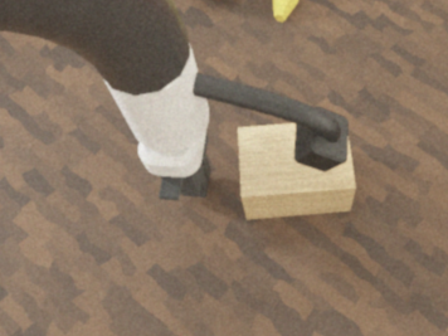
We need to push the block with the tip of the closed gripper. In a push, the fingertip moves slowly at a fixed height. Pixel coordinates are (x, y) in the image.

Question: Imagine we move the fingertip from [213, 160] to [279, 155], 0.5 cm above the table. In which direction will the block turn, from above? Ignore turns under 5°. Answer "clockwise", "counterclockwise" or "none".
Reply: clockwise
